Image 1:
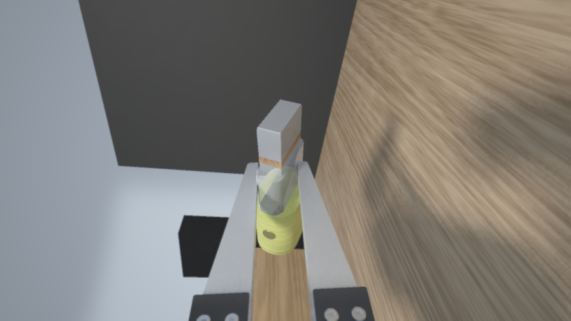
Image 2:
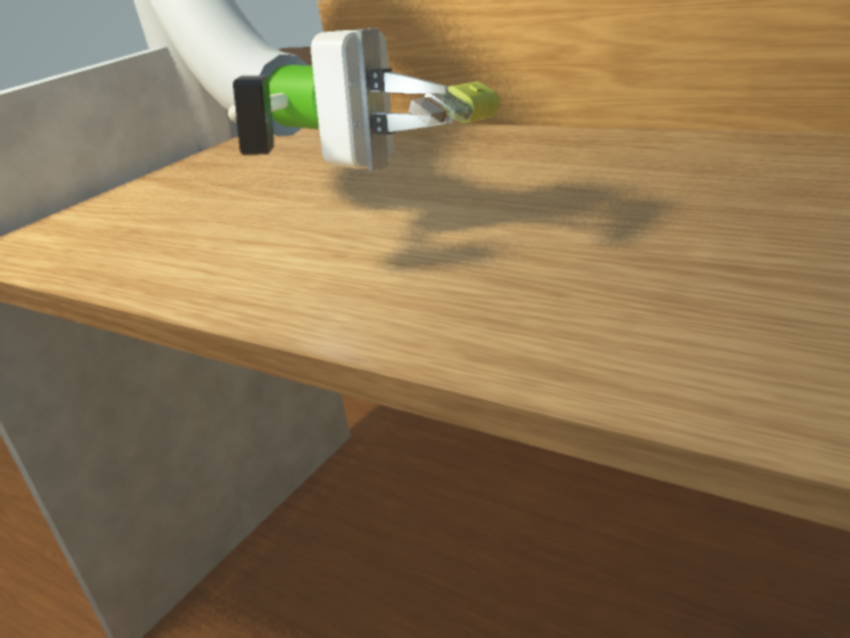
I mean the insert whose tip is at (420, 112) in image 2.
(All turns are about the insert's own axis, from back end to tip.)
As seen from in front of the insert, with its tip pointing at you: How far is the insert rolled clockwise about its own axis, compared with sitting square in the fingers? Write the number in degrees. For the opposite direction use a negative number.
25
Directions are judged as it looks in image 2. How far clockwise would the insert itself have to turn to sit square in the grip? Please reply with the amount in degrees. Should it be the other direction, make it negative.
-25
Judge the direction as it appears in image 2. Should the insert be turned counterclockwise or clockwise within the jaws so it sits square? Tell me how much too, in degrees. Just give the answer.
25° counterclockwise
